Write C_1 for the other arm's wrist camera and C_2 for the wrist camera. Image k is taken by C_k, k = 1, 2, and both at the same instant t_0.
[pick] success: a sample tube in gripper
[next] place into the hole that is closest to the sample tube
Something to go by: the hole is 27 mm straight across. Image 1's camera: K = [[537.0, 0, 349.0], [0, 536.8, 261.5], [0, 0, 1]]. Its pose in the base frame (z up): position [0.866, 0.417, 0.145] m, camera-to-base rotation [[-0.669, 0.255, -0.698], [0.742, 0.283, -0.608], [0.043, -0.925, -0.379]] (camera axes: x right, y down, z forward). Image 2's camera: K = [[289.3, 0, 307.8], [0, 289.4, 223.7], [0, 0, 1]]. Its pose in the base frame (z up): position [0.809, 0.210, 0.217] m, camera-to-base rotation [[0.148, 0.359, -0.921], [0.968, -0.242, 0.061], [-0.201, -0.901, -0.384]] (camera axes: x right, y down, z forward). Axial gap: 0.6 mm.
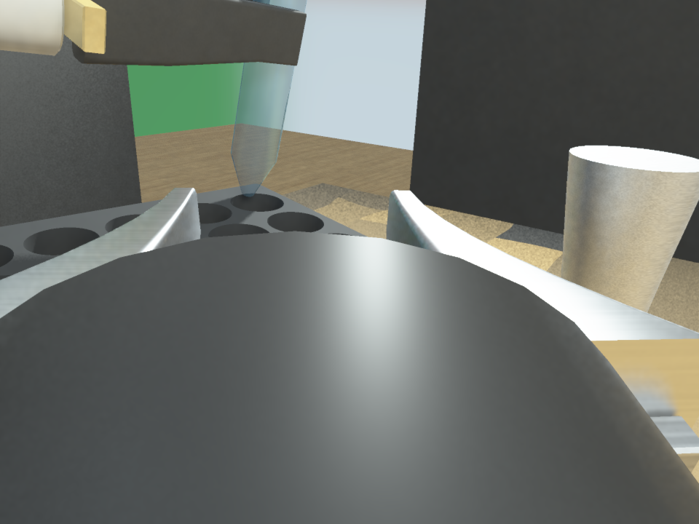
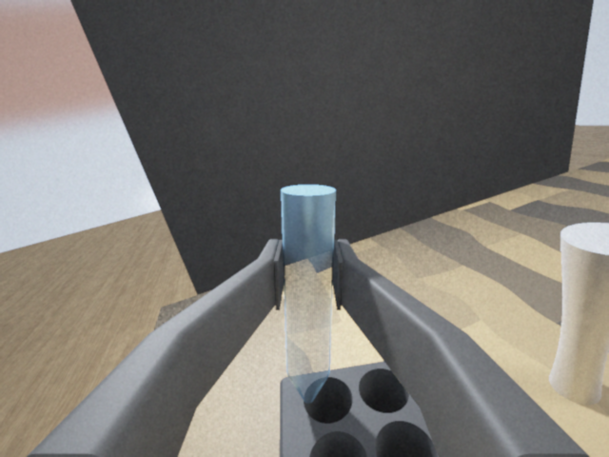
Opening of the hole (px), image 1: (257, 202)
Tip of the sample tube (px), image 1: (247, 194)
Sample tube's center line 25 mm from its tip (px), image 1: (255, 148)
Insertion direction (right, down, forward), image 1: [-0.10, 0.90, 0.43]
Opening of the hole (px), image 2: (327, 398)
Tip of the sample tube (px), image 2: (308, 398)
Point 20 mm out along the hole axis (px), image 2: (324, 372)
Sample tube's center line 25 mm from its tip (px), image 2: (308, 362)
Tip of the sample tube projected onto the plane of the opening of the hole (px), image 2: (308, 399)
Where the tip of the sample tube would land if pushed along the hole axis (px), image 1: (247, 195)
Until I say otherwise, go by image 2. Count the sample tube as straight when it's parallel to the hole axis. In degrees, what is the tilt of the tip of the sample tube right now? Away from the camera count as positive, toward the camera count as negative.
-4°
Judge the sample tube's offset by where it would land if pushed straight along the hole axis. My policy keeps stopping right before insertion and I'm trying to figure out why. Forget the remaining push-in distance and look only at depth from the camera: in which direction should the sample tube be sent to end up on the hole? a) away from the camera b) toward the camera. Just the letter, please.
b
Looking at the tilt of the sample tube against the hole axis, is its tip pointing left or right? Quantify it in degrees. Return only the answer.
Left, 7°
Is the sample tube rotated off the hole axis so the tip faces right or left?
Left
